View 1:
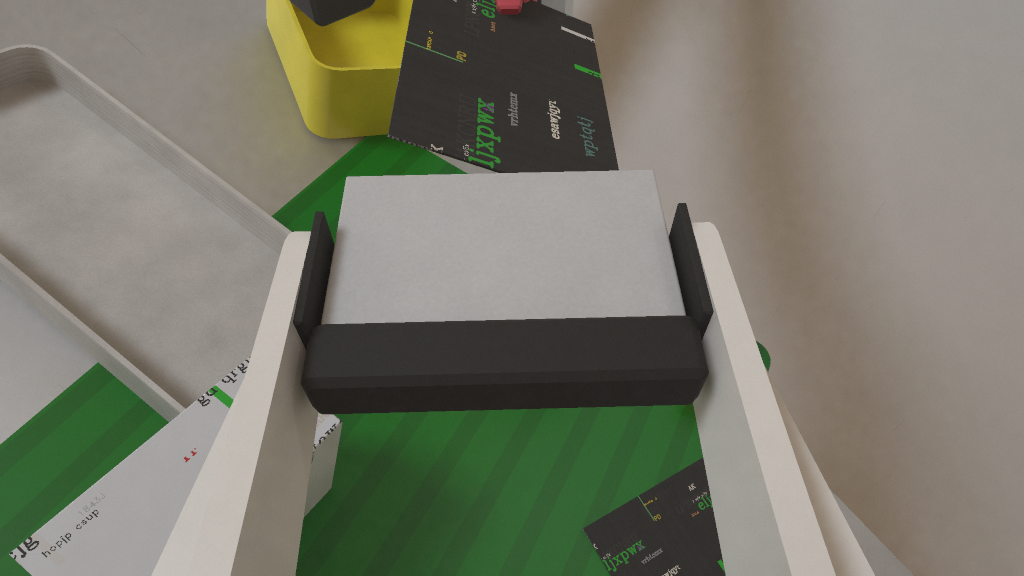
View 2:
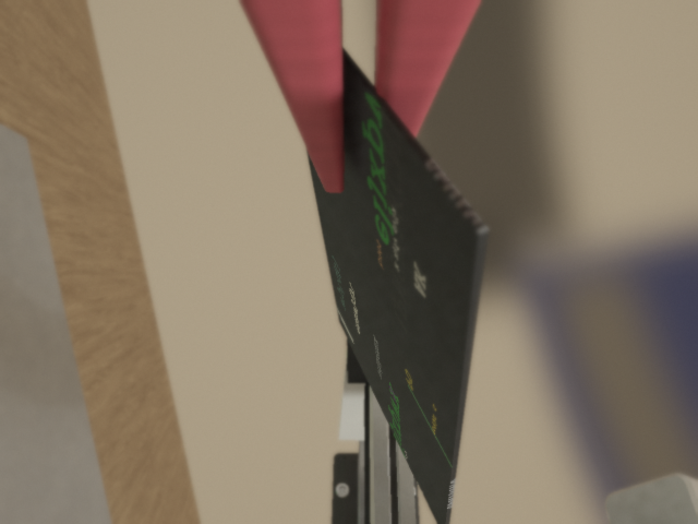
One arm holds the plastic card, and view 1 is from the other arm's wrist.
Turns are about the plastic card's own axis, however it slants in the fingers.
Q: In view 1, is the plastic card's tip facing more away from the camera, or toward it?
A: Toward
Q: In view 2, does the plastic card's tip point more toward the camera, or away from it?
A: Away
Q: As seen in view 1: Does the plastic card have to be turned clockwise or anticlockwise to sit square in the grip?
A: Anticlockwise
